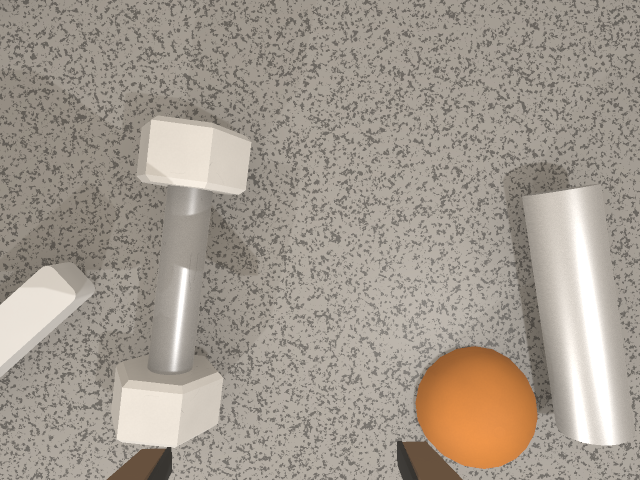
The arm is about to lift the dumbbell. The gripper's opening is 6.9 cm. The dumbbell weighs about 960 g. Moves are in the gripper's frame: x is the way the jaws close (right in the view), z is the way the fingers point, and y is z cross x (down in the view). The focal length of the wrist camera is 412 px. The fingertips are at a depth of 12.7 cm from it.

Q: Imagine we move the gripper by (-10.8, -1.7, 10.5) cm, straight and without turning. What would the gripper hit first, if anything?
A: The dumbbell
